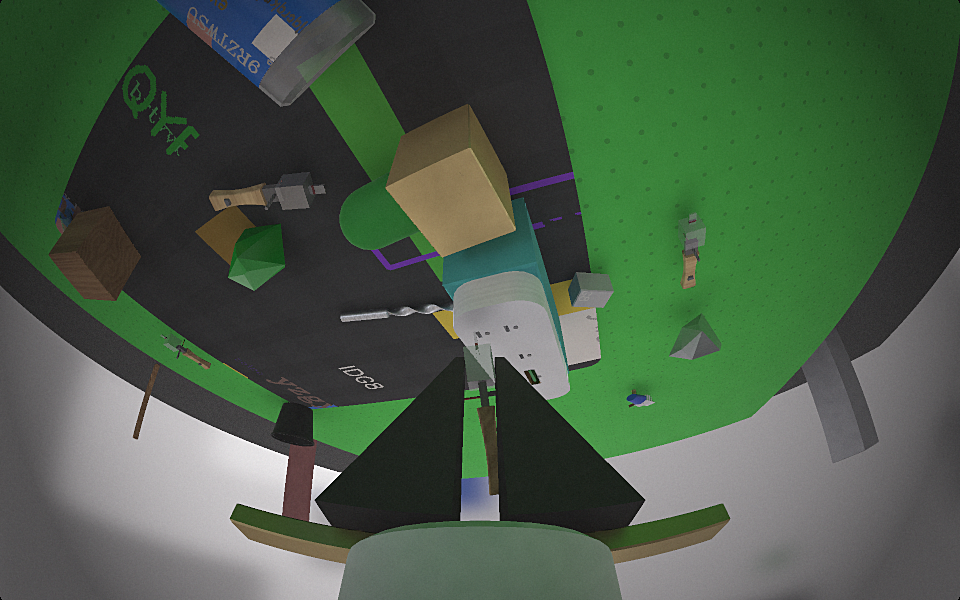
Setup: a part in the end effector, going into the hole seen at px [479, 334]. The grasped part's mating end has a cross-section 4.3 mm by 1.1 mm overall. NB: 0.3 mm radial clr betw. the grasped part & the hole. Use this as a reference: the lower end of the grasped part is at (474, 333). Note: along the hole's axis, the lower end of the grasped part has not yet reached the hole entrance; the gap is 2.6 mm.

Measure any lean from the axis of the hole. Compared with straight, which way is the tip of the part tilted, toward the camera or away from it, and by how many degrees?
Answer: Toward the camera, 7°
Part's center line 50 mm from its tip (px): (493, 461)
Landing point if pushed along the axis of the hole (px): (474, 328)
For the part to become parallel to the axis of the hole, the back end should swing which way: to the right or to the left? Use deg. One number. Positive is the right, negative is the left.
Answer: -6
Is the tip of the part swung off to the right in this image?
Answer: No.
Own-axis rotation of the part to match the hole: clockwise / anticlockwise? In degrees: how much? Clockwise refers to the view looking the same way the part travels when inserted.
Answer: Can't tell exactly from this view: somewhere between 3 degrees clockwise and 40 degrees anticlockwise. I'd look again from closer, or from another side.
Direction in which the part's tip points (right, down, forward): [-0.14, -0.86, 0.50]
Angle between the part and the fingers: 33 degrees
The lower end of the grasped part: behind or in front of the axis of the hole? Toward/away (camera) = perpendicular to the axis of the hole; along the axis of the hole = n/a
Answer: In front
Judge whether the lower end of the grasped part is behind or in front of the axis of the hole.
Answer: In front
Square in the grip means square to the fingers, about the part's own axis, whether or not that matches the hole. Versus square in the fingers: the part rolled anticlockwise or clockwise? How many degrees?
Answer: Unclear from this view: somewhere between 27 degrees clockwise and 16 degrees anticlockwise. I'd look again from closer, or from another side.
